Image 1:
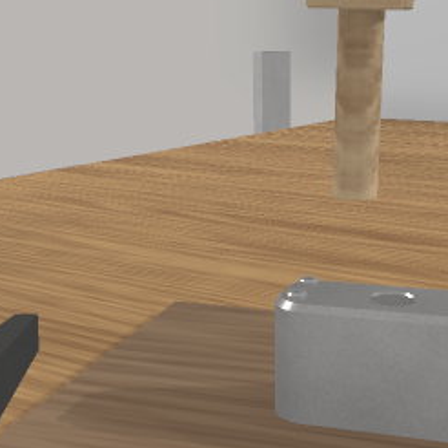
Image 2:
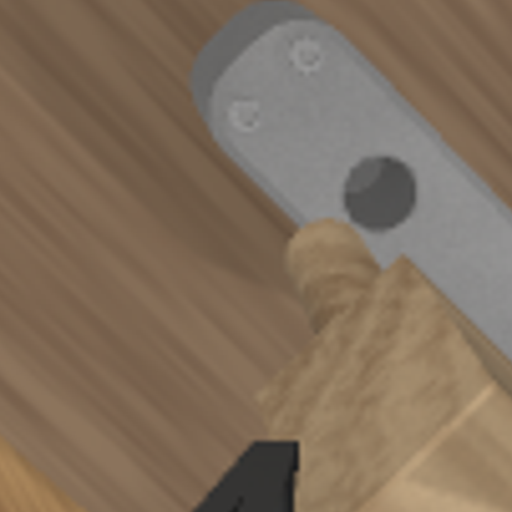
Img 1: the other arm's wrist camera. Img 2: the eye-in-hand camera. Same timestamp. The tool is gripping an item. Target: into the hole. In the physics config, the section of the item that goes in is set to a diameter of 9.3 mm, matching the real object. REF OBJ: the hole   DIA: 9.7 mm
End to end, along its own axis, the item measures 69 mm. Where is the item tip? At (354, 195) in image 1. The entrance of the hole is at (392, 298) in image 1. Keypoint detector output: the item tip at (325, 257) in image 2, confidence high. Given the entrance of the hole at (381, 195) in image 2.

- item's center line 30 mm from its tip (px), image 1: (360, 49)
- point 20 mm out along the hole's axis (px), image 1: (393, 207)
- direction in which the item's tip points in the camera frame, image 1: [-0.03, 0.99, 0.14]
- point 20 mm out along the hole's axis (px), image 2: (415, 232)
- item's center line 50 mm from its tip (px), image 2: (425, 440)
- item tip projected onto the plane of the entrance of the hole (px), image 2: (293, 209)
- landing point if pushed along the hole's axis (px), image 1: (353, 308)
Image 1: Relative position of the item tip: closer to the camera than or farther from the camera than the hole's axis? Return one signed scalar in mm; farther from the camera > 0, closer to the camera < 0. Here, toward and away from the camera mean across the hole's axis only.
-8.0
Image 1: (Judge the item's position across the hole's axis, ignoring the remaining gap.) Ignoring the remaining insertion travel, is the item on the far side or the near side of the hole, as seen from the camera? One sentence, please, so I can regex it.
It is on the near side.
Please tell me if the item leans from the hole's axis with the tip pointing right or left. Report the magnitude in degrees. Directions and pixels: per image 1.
left, 1.8°
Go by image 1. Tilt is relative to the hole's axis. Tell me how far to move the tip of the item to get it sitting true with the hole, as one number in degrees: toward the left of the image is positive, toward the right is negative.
-1.8°
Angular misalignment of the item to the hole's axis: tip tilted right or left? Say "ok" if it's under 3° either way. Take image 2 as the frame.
ok
